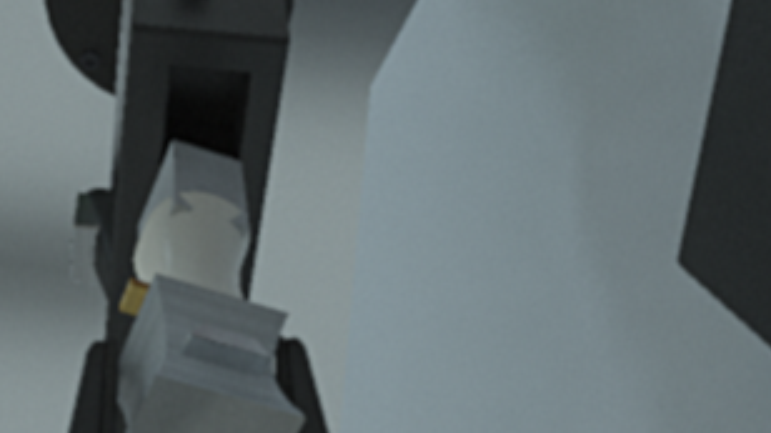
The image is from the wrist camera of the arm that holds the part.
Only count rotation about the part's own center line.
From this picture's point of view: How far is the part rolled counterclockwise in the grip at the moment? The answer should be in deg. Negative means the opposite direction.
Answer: -21
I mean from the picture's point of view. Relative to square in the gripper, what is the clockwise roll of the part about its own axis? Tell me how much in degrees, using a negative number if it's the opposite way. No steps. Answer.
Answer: 21
